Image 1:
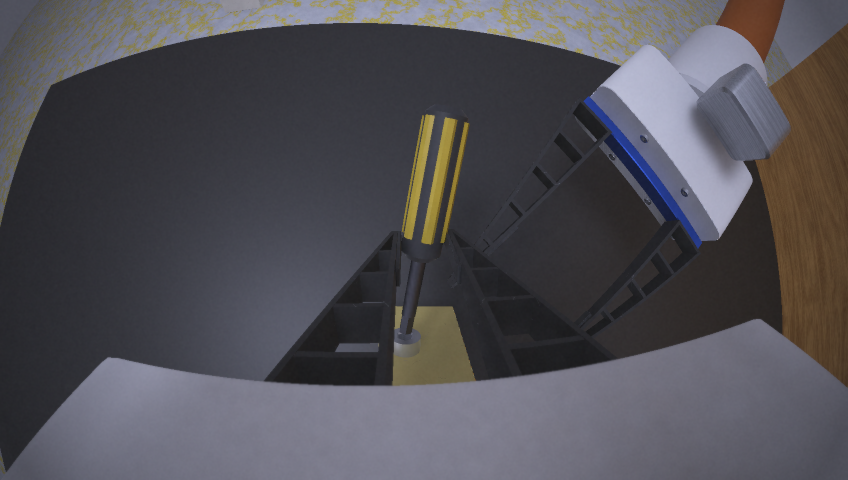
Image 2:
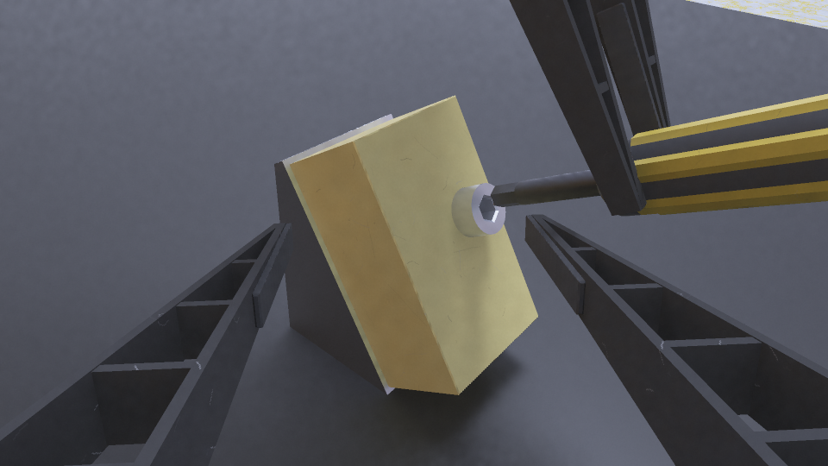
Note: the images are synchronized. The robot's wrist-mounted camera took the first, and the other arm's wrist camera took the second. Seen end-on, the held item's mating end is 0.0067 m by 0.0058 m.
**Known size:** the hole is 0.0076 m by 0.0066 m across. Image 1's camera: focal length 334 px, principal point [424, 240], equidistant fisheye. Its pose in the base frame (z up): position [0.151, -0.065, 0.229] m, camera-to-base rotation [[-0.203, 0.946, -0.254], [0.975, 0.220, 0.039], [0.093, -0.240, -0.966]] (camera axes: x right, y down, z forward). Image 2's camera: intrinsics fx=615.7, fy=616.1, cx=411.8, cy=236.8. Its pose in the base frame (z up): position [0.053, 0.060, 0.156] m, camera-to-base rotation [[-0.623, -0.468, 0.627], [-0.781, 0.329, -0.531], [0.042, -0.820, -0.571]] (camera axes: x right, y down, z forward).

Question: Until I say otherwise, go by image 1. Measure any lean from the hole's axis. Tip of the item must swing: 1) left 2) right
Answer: 2

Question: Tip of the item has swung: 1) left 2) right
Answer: 1

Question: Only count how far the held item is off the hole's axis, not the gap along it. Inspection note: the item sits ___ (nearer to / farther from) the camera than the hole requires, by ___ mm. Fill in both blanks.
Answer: Nearer to, 3.0 mm

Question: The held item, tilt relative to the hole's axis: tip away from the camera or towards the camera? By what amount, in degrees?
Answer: 1° towards
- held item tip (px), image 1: [405, 331]
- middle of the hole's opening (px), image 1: [405, 335]
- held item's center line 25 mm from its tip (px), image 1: [413, 286]
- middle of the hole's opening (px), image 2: [489, 208]
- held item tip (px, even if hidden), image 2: [497, 196]
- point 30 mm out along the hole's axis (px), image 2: [576, 192]
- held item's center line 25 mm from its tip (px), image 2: [565, 186]
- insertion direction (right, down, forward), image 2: [-0.67, 0.10, 0.73]
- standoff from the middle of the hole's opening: 4.5 mm
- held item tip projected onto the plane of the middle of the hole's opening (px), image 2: [486, 199]
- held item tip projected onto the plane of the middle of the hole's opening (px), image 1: [405, 339]

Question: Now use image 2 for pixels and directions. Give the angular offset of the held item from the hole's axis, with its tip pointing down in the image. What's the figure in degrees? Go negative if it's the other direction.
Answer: -2

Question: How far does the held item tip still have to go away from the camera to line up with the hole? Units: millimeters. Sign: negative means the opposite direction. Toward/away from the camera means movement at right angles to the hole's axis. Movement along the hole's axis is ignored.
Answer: 0.5
